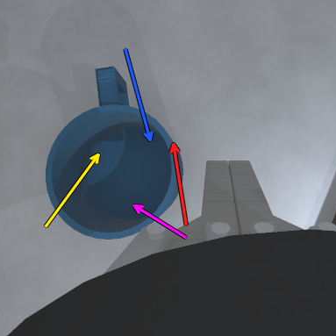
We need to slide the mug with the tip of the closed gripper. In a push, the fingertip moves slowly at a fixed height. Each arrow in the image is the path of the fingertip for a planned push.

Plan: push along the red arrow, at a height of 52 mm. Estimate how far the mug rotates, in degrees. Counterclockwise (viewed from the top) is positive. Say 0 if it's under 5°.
33
